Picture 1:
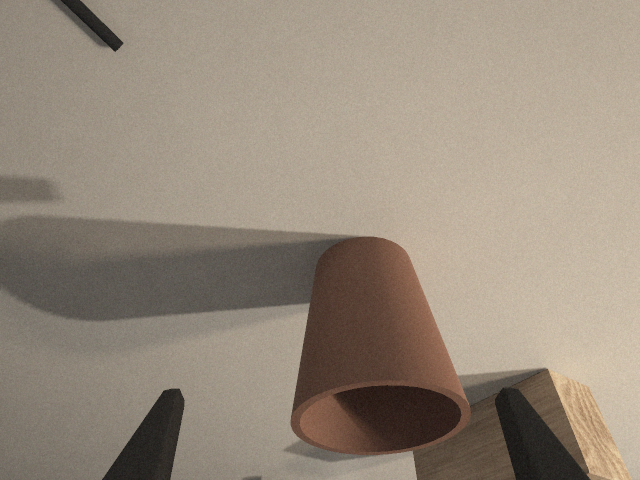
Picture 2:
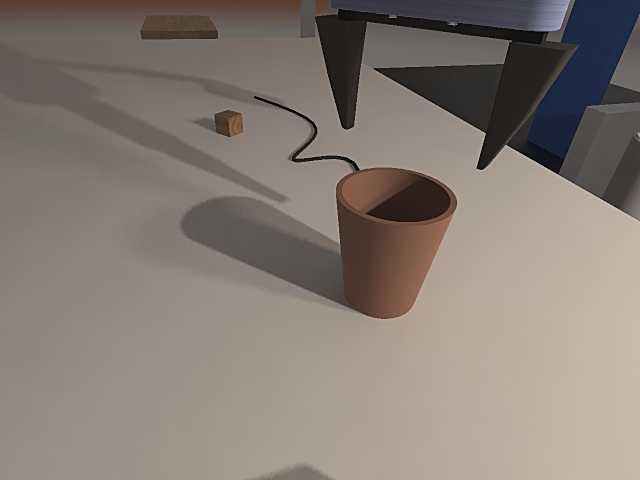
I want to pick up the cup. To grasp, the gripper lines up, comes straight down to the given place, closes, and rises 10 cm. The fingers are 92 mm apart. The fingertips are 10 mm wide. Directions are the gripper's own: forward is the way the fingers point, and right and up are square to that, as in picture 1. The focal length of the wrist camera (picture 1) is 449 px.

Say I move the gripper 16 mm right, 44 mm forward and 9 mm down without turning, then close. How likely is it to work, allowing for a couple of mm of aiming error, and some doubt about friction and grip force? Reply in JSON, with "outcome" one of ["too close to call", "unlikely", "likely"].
{"outcome": "unlikely"}

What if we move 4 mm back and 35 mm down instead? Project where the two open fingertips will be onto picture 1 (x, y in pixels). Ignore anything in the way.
(200, 452) and (470, 450)

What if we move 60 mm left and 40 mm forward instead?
(29, 286) and (295, 287)

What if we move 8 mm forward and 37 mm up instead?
(158, 293) and (535, 294)

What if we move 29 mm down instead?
(199, 434) and (472, 433)

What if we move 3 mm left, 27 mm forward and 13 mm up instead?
(181, 292) and (476, 292)

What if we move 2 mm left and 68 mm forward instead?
(211, 229) and (442, 231)
